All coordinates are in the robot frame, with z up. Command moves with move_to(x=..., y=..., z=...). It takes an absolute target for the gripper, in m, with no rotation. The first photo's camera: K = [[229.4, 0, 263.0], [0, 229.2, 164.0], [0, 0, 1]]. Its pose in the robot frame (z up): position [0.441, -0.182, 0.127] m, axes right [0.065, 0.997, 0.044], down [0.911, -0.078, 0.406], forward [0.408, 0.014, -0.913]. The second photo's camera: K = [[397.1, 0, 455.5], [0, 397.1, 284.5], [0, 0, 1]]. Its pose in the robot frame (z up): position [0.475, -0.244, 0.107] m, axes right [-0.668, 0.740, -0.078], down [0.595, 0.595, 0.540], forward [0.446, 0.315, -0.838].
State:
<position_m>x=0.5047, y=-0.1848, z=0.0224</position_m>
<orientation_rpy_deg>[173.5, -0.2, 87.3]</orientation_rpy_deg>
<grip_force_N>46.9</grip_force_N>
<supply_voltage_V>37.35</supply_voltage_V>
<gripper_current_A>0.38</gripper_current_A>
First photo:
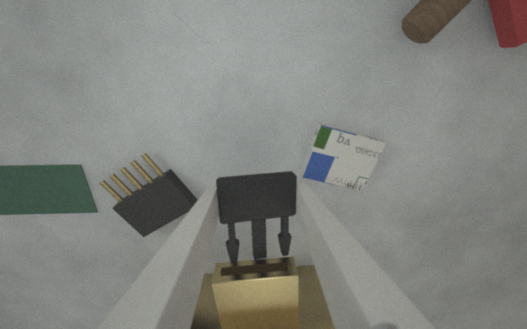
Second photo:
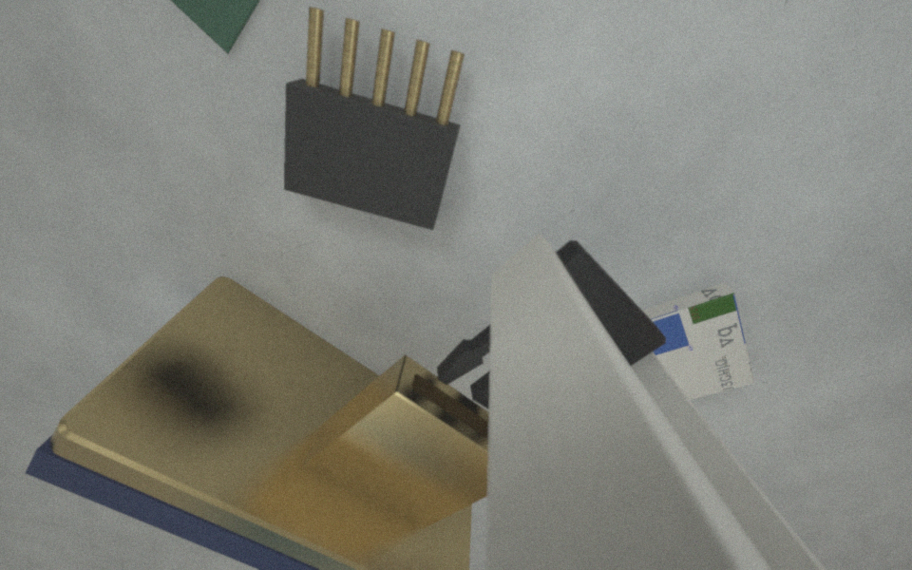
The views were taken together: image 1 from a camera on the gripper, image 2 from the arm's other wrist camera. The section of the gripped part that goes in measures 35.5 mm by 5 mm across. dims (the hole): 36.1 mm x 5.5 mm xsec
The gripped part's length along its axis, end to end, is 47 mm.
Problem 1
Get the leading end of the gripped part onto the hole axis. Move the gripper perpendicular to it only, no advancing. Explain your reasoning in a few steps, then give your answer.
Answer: Now at x=0.5047, y=-0.1848, z=0.0224
Move by x=0.0000, y=-0.0029, z=0.0069
x: 0.5047 + 0.0000 = 0.5047
y: -0.1848 - 0.0029 = -0.1877
z: 0.0224 + 0.0069 = 0.0293
=> move_to(x=0.5047, y=-0.1877, z=0.0293)
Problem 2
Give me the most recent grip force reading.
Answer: 46.9 N
